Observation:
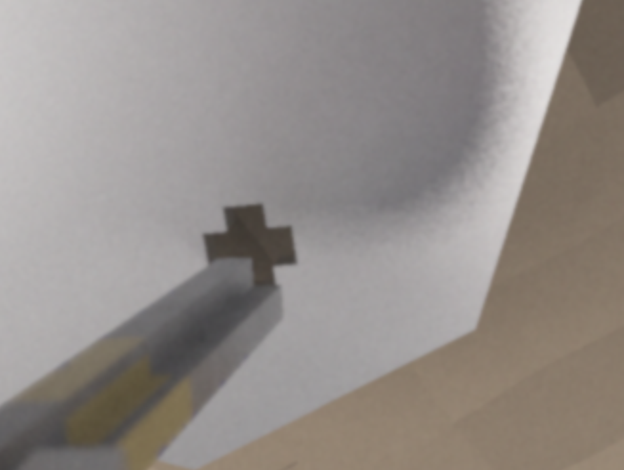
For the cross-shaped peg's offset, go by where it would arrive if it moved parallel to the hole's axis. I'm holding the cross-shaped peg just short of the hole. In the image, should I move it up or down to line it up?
up

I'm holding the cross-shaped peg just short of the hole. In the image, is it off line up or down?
down

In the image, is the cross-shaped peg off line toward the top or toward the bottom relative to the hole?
Toward the bottom

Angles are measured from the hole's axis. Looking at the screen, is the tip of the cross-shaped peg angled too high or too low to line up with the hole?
Too low

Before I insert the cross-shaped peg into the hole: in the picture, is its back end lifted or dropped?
Lifted

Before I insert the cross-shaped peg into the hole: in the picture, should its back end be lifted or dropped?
Dropped

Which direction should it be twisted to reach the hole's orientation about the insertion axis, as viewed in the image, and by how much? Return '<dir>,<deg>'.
counterclockwise,4

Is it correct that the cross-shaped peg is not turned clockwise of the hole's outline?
No

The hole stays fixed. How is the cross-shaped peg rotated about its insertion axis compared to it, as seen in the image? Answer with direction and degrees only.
clockwise 4 degrees

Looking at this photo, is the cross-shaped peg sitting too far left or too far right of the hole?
It's sitting too far right.

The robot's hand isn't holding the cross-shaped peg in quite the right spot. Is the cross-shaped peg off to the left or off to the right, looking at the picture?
It's off to the right.
